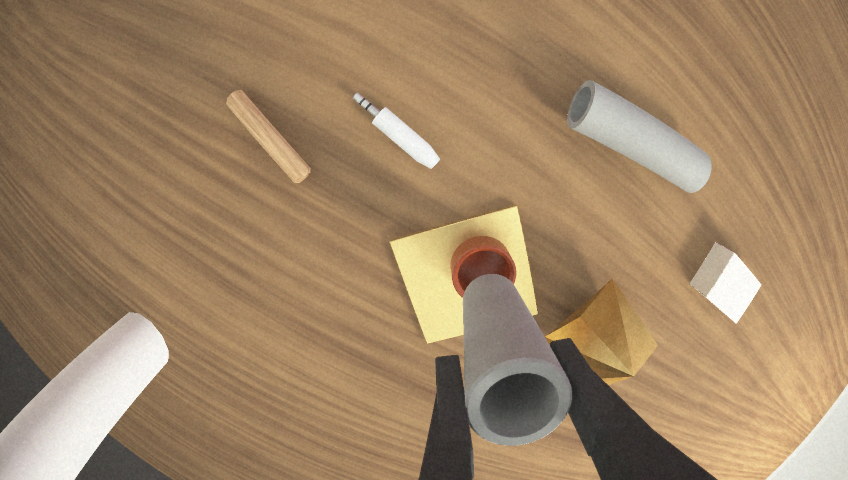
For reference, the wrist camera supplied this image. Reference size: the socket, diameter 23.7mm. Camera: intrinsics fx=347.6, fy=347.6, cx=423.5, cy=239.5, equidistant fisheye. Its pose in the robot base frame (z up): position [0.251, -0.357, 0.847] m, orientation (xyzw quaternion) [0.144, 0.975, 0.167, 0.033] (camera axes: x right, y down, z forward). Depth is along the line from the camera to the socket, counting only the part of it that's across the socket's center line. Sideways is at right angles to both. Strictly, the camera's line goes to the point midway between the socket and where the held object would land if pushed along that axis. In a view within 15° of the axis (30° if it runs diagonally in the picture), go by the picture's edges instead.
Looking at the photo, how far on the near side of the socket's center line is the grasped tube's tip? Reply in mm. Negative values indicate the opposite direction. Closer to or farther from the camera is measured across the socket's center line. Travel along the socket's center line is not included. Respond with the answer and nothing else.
-4.9

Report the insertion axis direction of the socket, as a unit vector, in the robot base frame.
[0.00, 0.00, -1.00]

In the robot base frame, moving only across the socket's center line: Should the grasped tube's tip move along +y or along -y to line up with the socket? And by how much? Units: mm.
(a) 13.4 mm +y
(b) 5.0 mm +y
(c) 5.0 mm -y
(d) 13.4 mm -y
c

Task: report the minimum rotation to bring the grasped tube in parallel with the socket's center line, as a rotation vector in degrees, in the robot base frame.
[-13, -1, 0]

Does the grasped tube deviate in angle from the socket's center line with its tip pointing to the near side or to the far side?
far side
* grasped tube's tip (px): (490, 301)
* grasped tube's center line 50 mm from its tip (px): (505, 354)
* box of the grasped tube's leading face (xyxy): [462, 273, 518, 327]
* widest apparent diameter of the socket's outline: 53 px
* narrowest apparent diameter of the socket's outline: 47 px
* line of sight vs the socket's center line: 27°
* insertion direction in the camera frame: [0.02, -0.34, 0.94]

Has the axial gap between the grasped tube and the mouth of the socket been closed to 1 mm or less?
no
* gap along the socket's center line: 13.8 mm
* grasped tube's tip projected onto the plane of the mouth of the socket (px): (486, 286)
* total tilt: 13°
